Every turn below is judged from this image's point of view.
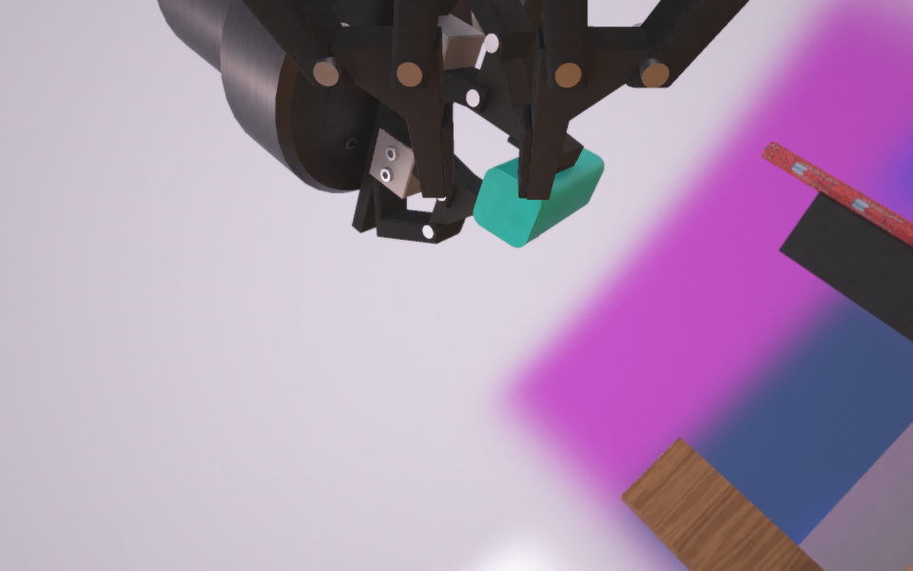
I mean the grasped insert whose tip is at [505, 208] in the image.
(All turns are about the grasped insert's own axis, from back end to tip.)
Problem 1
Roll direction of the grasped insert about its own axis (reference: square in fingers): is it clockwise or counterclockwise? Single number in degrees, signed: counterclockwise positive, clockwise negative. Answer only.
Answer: 3.1
